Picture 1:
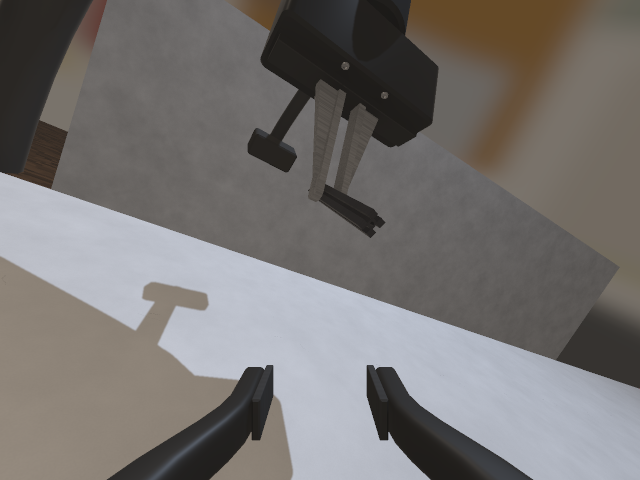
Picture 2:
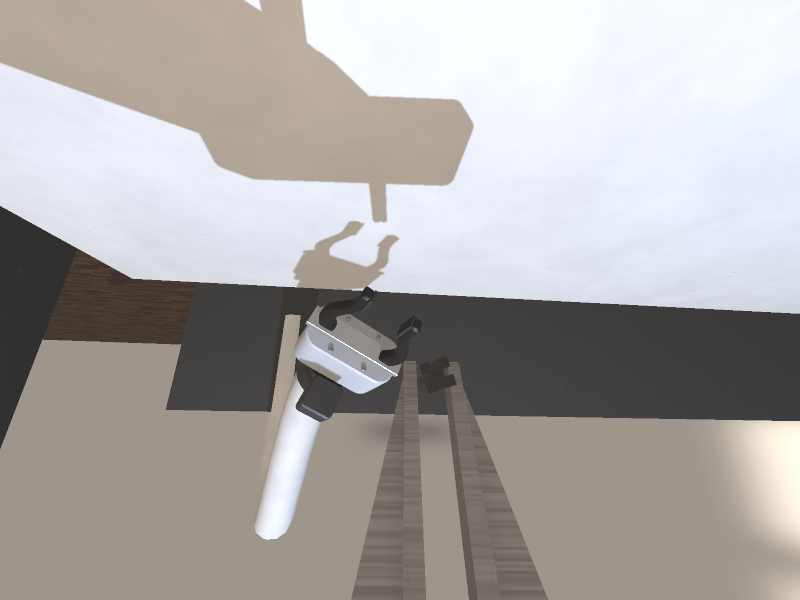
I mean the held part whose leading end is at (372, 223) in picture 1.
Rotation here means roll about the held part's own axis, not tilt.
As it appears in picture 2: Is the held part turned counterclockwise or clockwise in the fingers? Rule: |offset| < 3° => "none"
counterclockwise
